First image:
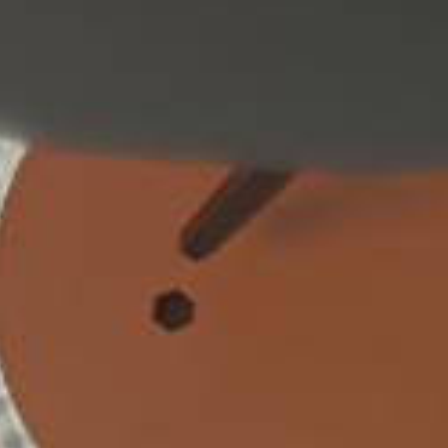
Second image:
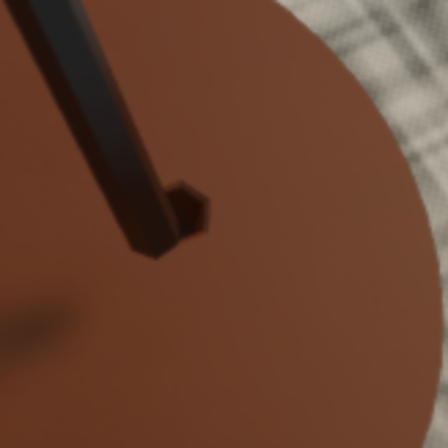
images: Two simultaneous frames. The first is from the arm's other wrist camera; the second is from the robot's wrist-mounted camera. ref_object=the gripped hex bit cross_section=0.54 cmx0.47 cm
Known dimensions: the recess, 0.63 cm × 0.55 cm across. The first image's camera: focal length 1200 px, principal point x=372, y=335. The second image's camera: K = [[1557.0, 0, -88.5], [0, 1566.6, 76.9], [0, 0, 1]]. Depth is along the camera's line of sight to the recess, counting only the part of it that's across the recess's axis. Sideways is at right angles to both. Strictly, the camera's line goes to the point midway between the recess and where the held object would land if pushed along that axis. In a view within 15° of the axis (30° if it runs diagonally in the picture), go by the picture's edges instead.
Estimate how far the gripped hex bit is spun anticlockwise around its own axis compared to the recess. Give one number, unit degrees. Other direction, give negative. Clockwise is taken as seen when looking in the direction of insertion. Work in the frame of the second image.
8
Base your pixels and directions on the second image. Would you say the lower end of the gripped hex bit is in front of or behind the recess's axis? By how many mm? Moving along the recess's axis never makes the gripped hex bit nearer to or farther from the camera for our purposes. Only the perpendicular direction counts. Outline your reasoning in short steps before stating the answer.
The second image: tip at x=154, y=236, recess at x=179, y=211
The first image: tip at x=196, y=243, recess at x=173, y=308
Let g be the gap along the axis, d the offset away from the second image's camera, and s the offset to the right in the second image
s ≈ -1.3 mm
In the second image it looks -3.1 mm out along the axis: 0.42 g + 0.91 d + 0.01 s = -3.1
In the first image it looks 4.9 mm out along the axis: 0.29 g - 0.41 d + 0.87 s = 4.9
Solving: g = 9.7 mm, d = -7.9 mm
Final answer: in front, 7.9 mm
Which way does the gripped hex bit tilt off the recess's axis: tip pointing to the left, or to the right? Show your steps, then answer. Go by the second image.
Tip at x=154, y=236
30 mm back along its center line: x=82, y=84
If it were straight, that would be at x=213, y=97
The difference has a component of 125.1 px to the left
At about 12.38 px/mm, that's 125.1 / 12.38 = 10.1 mm
Its top leans asin(10.1 / 30) = 20° that way, so its tip points to the right
Final answer: right
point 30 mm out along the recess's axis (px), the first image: x=127, y=251
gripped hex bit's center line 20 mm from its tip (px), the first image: x=227, y=210
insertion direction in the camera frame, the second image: [-0.02, 0.46, 0.89]
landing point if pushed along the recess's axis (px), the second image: x=140, y=271
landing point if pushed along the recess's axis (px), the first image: x=207, y=262
